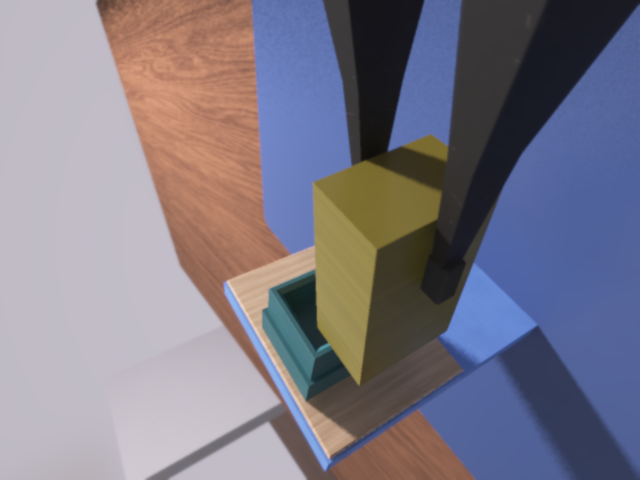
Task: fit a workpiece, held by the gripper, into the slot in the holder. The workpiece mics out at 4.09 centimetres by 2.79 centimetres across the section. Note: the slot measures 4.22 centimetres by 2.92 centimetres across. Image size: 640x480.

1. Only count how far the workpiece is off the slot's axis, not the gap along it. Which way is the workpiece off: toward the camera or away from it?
Toward the camera, 16 mm.
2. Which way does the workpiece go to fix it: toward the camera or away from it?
Away from the camera, 16 mm.
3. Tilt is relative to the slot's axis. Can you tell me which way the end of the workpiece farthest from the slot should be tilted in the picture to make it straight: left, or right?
Right
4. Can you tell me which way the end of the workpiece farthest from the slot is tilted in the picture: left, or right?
Left
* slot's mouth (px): x=341, y=297
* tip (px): x=381, y=329
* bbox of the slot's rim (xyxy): [282, 257, 400, 346]
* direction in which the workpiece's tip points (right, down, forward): [0.01, 0.68, 0.74]
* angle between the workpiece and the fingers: 0°
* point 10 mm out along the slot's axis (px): x=345, y=284
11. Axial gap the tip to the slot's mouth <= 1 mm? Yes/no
no
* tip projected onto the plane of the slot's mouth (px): x=376, y=343
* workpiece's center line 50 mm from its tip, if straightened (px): x=417, y=243
